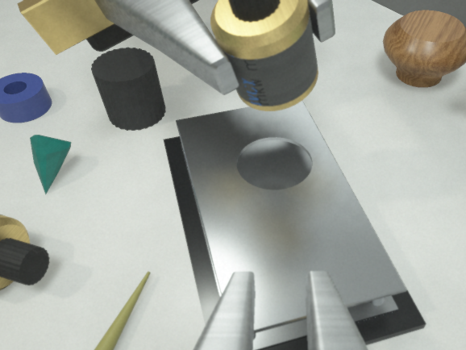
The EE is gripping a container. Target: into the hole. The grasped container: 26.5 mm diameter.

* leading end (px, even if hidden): (277, 82)
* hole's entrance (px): (274, 162)
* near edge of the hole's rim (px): (274, 189)
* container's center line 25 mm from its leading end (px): (259, 15)
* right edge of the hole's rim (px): (312, 162)
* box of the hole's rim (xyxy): [236, 137, 312, 189]
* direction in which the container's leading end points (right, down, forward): [0.19, 0.40, 0.90]
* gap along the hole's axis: 35.7 mm

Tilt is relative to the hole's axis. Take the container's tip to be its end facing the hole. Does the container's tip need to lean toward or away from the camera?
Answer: It needs to lean toward the camera.

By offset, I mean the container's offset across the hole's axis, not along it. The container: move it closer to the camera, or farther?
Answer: Farther

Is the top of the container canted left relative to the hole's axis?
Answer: yes

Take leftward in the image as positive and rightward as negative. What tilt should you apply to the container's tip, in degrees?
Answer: 12°

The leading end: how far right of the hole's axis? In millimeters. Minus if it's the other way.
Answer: 1.3
